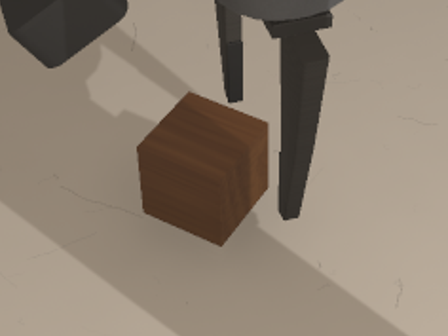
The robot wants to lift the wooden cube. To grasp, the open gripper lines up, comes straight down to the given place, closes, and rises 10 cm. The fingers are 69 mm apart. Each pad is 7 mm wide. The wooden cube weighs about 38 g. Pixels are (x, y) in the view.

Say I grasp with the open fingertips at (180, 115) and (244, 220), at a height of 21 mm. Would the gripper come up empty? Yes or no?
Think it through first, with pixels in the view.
Way in: clear.
The fingers overlap it by 19 mm from their tips.
Width at the pads: 51 mm
Once gripped, the pads press on it about 15° from head-on.
Weight: about 38 g
Center of mass: (204, 168), 4 mm horizontally from the middle of where it's gripped
The pads can hold that.
Answer: No
